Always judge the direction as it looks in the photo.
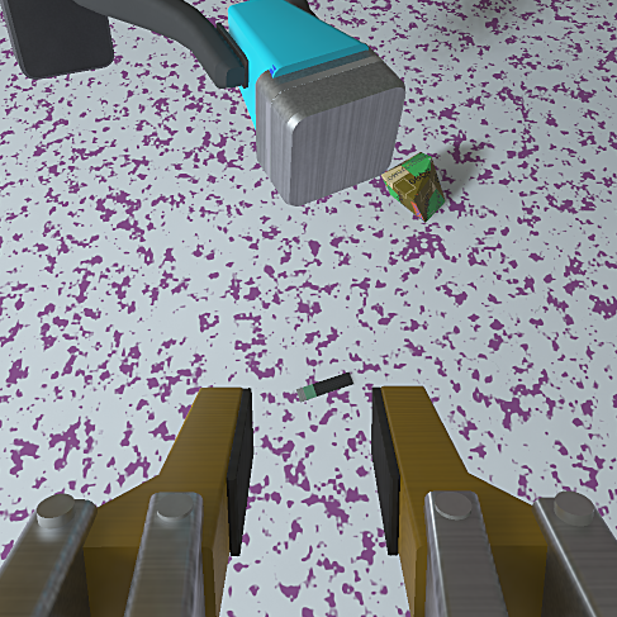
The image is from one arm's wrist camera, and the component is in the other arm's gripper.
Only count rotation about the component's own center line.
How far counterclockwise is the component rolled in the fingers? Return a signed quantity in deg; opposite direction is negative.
6
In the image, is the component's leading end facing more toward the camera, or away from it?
toward
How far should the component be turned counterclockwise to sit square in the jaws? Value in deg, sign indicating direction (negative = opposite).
-6
